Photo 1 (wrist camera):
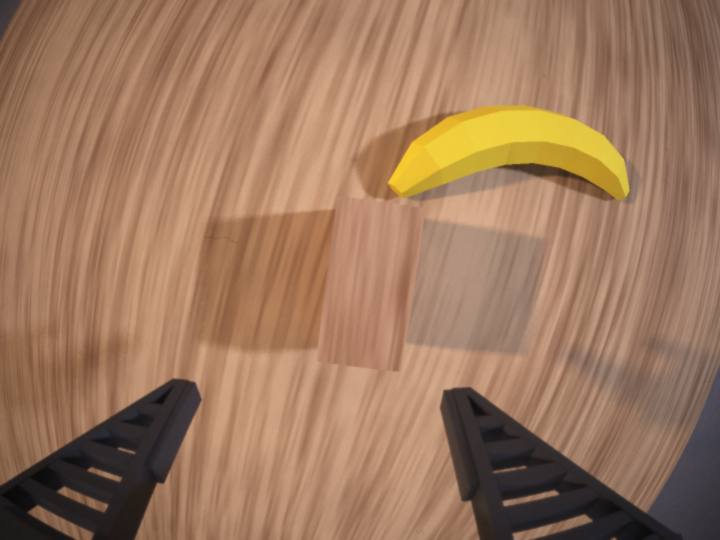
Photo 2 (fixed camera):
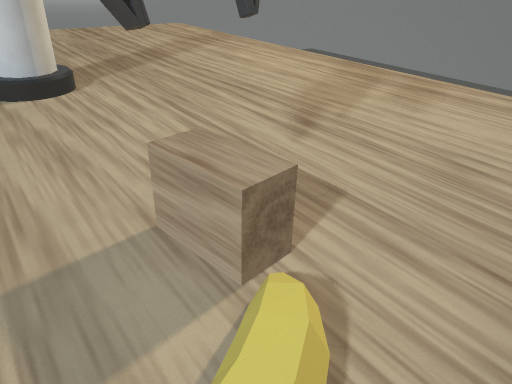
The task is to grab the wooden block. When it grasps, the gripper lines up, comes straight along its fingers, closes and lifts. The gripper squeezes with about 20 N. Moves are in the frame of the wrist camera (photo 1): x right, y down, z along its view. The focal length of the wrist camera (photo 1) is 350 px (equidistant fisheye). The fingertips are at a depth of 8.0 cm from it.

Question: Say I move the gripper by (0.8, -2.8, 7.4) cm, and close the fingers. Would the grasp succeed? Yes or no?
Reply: Yes

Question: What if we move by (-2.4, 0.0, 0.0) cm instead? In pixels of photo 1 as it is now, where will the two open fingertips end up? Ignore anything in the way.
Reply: (128, 380) and (344, 400)

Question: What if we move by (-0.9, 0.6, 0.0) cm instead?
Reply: (172, 408) and (402, 422)
